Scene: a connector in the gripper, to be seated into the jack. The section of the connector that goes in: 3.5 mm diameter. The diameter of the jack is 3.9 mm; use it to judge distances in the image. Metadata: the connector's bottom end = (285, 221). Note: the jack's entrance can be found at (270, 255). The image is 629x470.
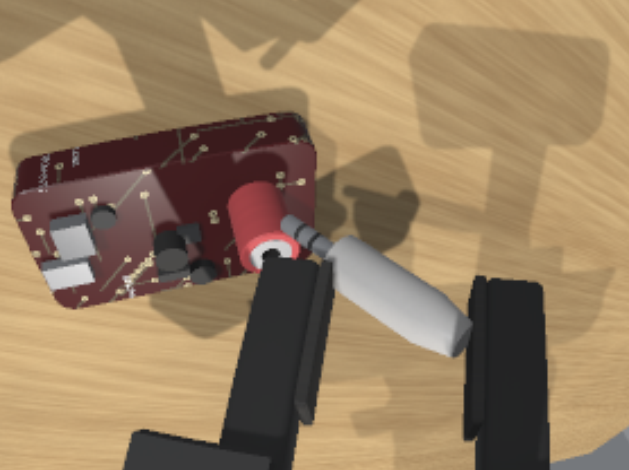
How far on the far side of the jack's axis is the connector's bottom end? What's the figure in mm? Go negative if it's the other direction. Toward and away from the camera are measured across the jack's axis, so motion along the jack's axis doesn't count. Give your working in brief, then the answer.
Tip at (285, 221), jack at (270, 255)
Gap along the axis ≈ 2.3 mm
Pushed straight in, it lands at (282, 212)
Its miss has a component of 36.5 px closer to the camera
Scale that way ≈ 3.39 px/mm
Offset = 36.5 / 3.39 = 10.8 mm
Answer: -10.8

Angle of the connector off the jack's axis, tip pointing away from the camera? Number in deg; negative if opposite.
+1

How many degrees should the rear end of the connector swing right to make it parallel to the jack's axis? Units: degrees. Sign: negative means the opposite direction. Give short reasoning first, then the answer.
Tip at (285, 221)
30 mm back along its center line: (412, 308)
If it were straight, that would be at (334, 359)
The difference has a component of 92.5 px right
At about 6.32 px/mm, that's 92.5 / 6.32 = 14.6 mm
Its rear end leans asin(14.6 / 30) = 29° that way, so its tip points left
Answer: -29
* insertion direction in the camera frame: [-0.39, -0.71, 0.59]
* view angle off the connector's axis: 54°
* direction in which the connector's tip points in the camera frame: [-0.79, -0.46, 0.40]
